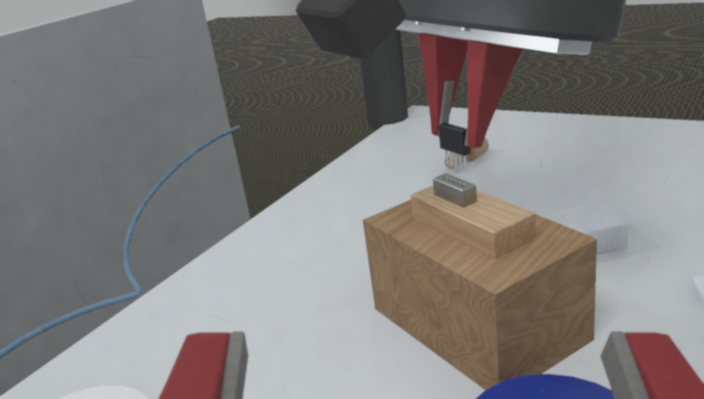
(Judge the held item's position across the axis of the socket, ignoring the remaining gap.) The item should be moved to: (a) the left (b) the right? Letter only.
a
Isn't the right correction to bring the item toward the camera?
Yes
